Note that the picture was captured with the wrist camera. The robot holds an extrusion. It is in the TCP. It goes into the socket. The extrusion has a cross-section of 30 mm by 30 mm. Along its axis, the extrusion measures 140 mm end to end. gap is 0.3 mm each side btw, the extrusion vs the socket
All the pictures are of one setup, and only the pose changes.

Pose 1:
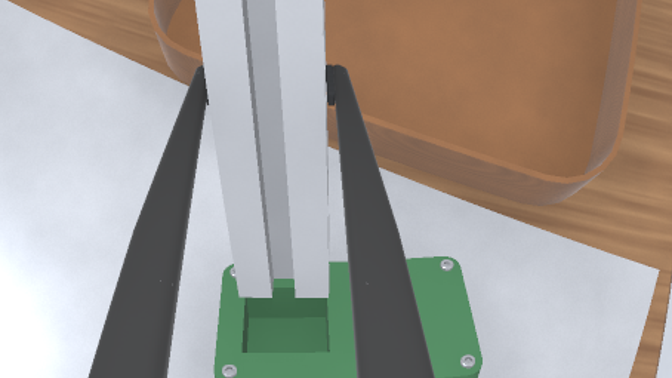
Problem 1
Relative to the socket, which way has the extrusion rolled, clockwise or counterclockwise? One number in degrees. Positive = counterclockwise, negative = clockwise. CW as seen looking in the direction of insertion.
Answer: -3

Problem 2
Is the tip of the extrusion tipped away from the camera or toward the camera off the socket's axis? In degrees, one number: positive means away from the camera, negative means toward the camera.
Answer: +2

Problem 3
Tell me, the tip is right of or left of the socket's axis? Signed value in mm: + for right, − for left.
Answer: +0.8

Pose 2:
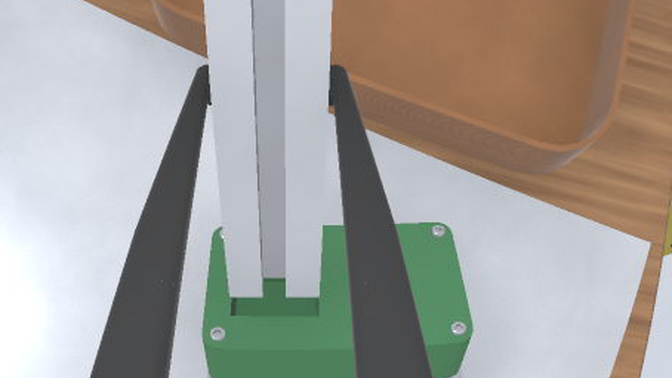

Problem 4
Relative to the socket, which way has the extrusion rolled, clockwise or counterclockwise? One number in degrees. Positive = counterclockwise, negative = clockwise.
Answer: 0

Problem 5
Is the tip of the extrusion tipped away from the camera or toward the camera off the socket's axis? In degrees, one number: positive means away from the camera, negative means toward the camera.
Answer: 0

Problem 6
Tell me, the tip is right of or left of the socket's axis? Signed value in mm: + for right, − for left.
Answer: 0.0

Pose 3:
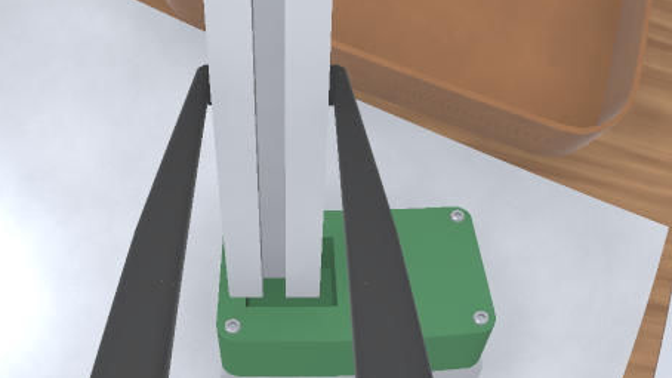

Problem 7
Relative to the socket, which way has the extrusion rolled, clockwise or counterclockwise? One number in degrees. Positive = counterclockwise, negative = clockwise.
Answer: 0

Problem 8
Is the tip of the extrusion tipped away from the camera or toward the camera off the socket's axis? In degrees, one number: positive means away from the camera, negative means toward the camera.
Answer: -2

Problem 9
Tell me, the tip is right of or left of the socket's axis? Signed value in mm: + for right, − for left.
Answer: -5.7

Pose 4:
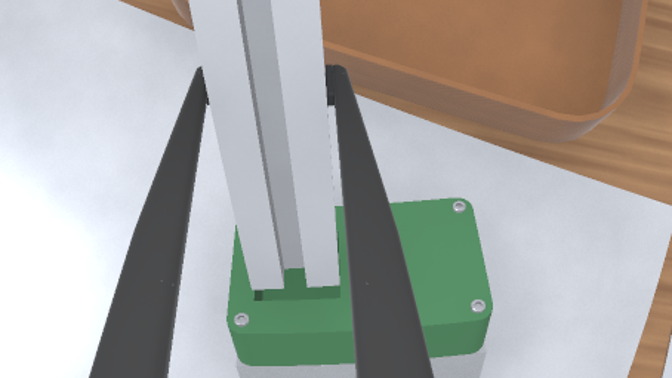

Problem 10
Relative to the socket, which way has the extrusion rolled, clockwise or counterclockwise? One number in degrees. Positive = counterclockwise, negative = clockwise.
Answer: +1

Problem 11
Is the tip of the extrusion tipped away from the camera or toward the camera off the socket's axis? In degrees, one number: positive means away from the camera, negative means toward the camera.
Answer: 0

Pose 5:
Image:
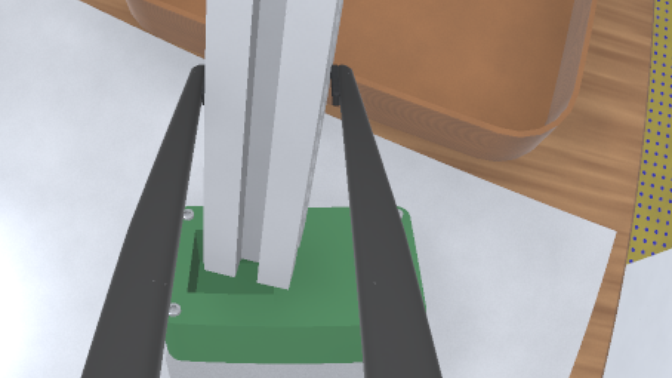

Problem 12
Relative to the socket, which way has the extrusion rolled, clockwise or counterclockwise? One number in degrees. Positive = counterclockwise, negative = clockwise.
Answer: -12

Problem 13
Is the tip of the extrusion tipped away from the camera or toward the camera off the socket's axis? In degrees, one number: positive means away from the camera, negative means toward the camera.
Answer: +6

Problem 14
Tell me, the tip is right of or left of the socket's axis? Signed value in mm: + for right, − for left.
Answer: +8.9

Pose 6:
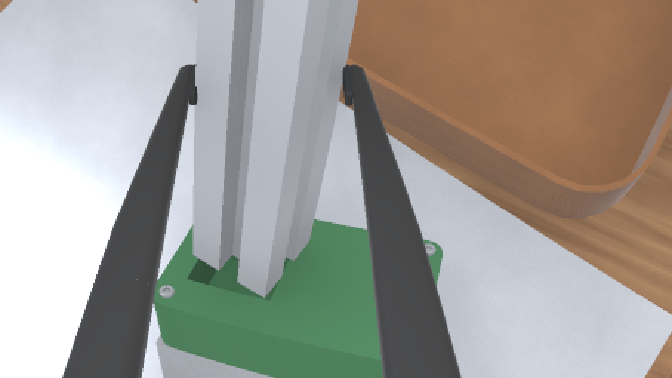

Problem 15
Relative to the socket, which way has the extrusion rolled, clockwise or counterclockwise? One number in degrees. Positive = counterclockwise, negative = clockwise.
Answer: -13

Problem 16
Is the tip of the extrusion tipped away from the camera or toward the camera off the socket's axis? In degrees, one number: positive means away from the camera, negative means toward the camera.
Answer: +9

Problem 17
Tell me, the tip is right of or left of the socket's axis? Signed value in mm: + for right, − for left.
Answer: +3.3

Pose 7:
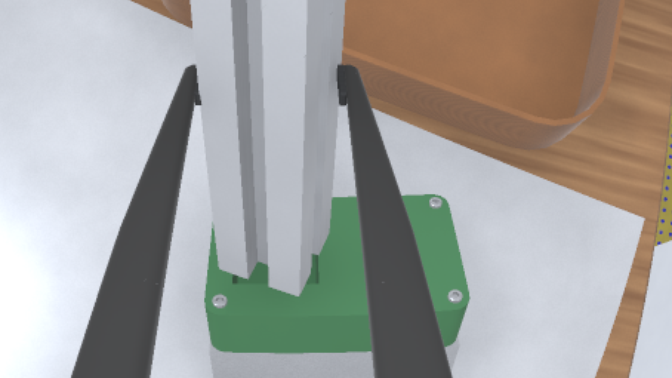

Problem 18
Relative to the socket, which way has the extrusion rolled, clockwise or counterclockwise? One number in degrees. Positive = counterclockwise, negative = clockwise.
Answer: -22

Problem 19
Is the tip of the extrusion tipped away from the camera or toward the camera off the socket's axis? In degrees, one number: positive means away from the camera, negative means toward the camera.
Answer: +4

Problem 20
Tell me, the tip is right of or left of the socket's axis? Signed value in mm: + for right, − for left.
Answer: -0.3

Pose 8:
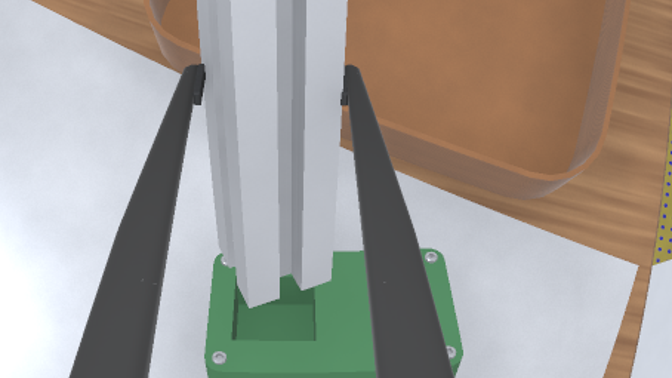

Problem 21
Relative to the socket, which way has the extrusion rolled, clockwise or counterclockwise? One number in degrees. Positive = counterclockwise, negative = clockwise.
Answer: +24

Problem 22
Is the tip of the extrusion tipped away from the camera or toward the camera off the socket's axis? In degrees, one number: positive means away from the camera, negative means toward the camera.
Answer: 0

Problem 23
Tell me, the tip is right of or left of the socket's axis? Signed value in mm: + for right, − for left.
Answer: +0.1
